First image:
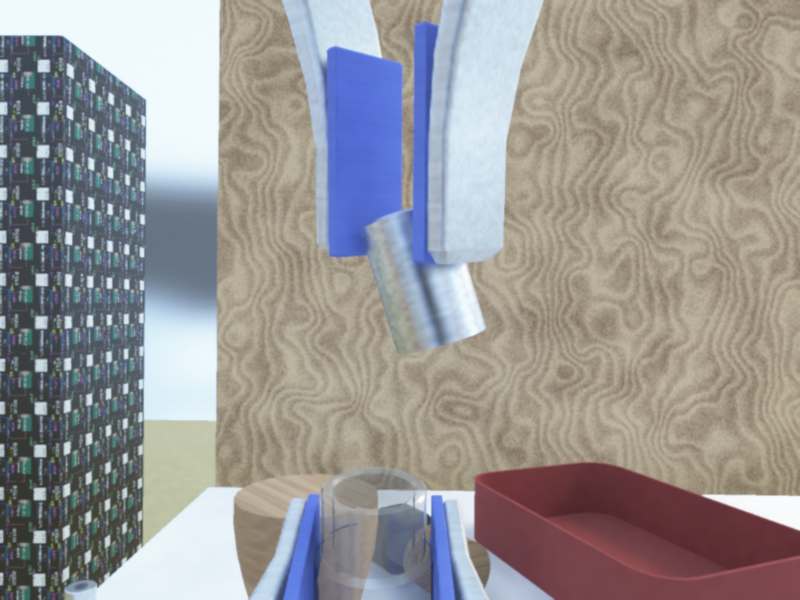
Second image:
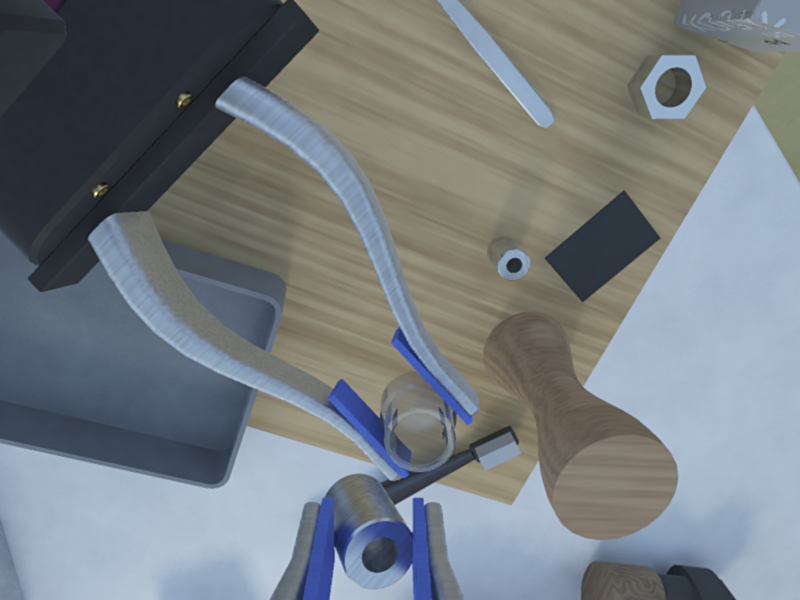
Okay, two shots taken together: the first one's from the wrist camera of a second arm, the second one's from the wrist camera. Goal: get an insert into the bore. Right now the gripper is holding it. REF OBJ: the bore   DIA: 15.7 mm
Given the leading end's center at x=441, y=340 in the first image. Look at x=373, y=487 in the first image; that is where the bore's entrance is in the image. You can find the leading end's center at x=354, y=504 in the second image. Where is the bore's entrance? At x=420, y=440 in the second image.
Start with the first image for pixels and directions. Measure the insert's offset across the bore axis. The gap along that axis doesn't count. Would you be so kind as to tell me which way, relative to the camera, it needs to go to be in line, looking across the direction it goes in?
Away from the camera
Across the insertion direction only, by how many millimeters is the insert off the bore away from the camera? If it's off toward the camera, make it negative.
-11.4 mm
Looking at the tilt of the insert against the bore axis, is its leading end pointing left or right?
Right
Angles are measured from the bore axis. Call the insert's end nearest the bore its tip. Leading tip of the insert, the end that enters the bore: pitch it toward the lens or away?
Away
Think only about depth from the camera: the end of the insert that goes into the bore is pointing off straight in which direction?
Toward the camera
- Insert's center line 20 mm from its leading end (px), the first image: x=406, y=223
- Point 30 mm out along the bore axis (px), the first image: x=373, y=332
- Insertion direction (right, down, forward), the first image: [0.00, 0.99, 0.14]
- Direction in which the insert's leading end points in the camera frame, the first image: [0.29, 0.96, 0.02]
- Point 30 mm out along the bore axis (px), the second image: x=425, y=504
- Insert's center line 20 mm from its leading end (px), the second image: x=378, y=551
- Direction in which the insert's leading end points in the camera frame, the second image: [-0.30, -0.15, 0.94]
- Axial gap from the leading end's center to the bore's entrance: 31.0 mm
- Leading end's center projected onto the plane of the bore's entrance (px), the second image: x=361, y=439
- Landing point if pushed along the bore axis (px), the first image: x=438, y=517
